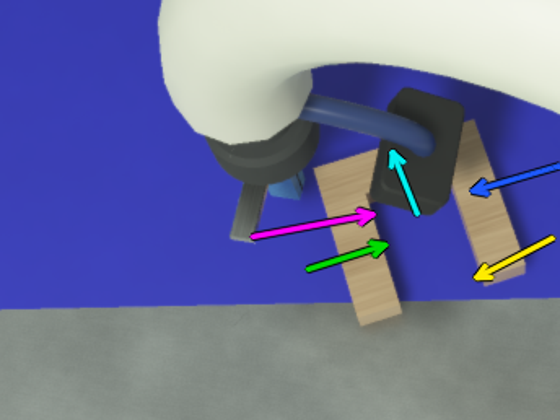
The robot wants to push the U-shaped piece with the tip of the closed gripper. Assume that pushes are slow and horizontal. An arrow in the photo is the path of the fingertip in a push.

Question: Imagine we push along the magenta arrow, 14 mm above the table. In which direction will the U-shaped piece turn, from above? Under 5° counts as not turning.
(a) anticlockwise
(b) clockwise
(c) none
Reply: c
